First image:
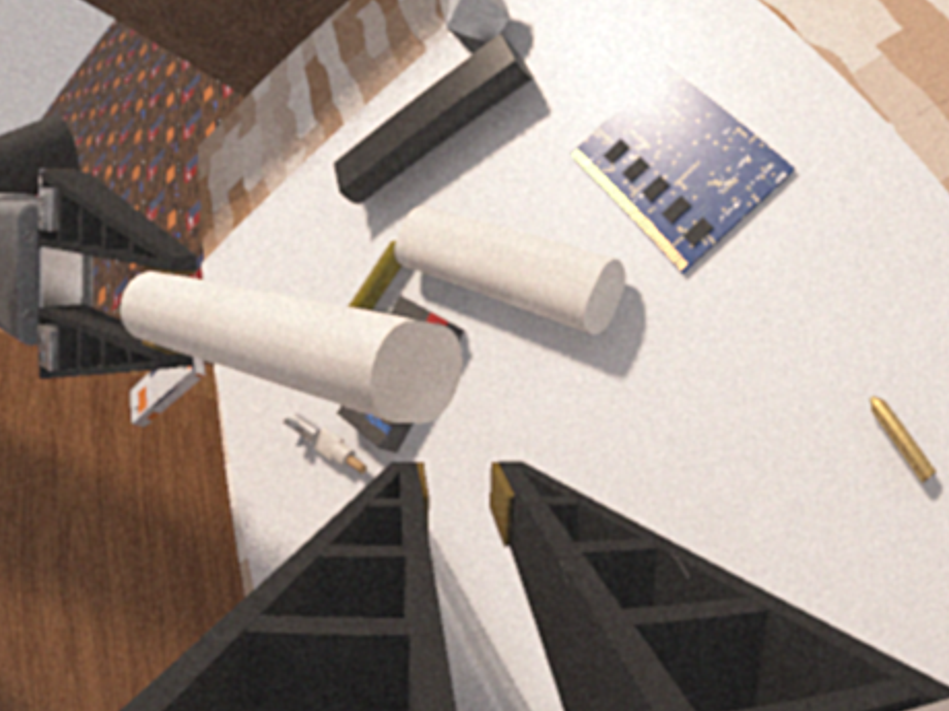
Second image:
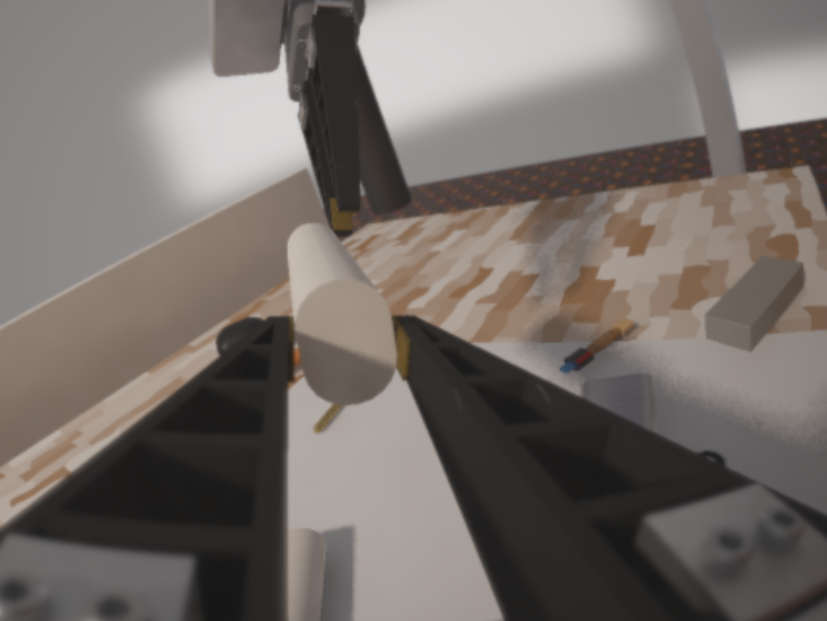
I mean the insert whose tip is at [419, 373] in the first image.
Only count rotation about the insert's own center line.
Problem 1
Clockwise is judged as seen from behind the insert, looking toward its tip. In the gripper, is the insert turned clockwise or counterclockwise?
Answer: Counterclockwise
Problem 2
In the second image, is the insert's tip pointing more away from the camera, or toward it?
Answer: Away
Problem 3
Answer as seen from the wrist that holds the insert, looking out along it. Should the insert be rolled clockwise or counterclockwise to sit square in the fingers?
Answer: Clockwise
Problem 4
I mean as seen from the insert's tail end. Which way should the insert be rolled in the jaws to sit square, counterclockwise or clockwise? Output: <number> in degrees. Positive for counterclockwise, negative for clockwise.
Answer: -11
